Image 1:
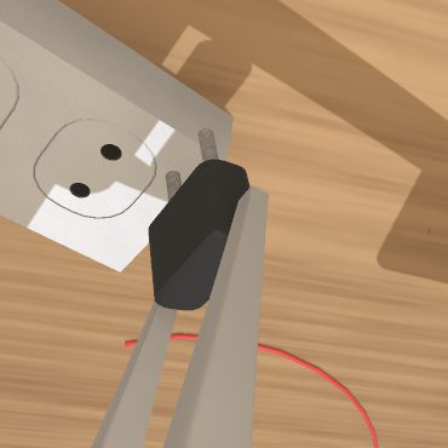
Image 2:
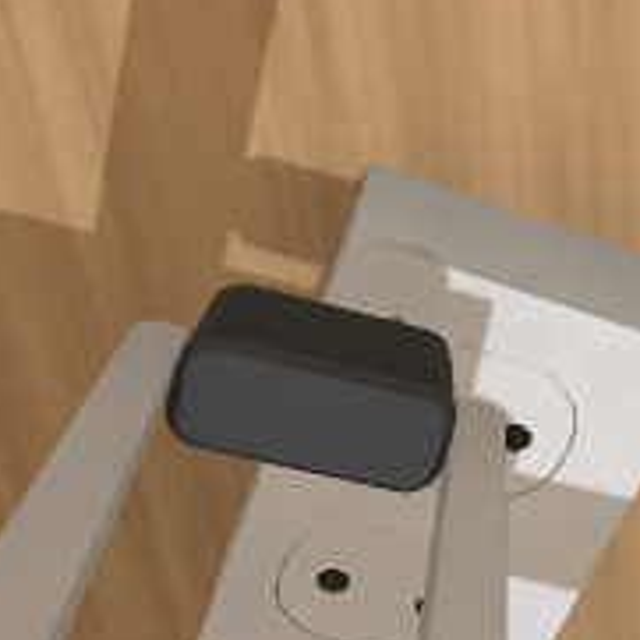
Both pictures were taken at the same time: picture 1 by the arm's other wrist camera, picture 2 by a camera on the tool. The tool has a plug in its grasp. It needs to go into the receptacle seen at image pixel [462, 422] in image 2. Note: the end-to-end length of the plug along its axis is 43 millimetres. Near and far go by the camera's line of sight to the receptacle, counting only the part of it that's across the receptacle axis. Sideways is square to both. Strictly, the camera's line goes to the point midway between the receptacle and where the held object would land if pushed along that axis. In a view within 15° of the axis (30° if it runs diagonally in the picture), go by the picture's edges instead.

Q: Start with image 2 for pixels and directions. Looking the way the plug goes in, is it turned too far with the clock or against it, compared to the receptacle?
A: Against it

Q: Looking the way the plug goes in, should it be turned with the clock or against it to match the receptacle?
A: With it

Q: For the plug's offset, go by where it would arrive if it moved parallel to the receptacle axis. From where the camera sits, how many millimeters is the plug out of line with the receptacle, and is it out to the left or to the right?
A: 23.2 mm, to the left

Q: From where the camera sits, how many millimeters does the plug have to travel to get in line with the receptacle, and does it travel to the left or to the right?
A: 23.2 mm, to the right

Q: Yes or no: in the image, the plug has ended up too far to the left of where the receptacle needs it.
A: Yes

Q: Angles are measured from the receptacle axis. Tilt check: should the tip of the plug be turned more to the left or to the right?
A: right

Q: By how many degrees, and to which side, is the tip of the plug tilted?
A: 2.7° to the left

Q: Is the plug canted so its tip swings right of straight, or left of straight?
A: Left

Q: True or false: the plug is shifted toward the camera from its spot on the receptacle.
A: True

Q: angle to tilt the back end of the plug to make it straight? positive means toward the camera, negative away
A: -16.9°

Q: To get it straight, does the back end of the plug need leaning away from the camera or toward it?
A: Away from the camera

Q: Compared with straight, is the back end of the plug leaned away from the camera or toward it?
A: Toward the camera
